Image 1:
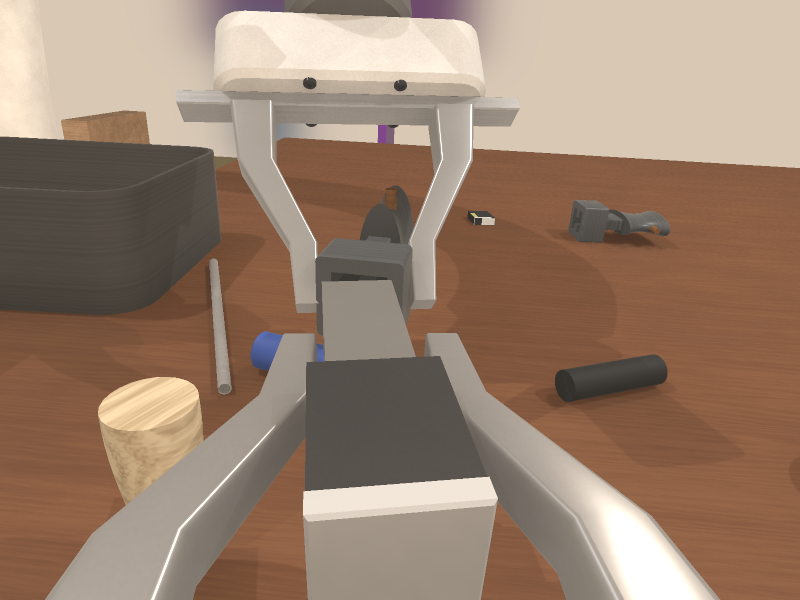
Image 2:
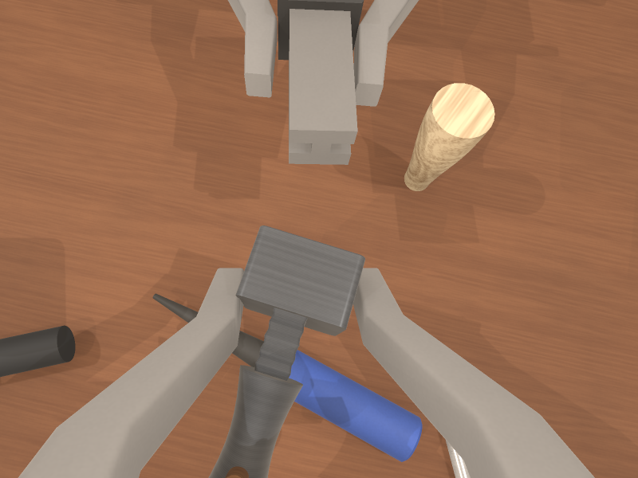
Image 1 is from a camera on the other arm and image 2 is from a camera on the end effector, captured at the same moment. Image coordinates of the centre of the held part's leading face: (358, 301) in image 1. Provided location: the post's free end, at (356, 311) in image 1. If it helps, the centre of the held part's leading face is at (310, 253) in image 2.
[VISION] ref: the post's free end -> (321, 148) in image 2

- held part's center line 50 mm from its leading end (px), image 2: (254, 432)
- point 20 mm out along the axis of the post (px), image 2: (322, 212)
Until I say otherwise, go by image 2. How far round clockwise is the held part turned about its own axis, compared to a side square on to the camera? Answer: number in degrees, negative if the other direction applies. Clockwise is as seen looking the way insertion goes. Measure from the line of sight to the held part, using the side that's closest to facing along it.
-1
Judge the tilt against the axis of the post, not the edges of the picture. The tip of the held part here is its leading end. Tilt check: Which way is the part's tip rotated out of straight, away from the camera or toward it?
The tip is rotated 2° toward the camera.
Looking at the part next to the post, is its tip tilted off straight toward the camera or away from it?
Its tip is tilted off toward the camera.
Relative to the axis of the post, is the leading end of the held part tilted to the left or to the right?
right
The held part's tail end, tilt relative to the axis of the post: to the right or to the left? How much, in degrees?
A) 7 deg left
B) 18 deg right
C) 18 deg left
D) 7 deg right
C
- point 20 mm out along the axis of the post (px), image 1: (351, 280)
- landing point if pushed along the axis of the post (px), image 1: (366, 347)
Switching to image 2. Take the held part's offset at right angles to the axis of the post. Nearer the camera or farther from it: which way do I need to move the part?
Nearer the camera.
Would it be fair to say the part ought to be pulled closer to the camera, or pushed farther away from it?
pulled
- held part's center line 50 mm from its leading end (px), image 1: (386, 252)
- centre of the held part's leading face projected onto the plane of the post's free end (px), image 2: (308, 167)
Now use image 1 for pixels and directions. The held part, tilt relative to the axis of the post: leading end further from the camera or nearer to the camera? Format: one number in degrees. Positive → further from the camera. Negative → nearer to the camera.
-6
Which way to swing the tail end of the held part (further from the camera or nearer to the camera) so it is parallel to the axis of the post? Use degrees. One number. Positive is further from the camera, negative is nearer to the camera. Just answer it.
-6
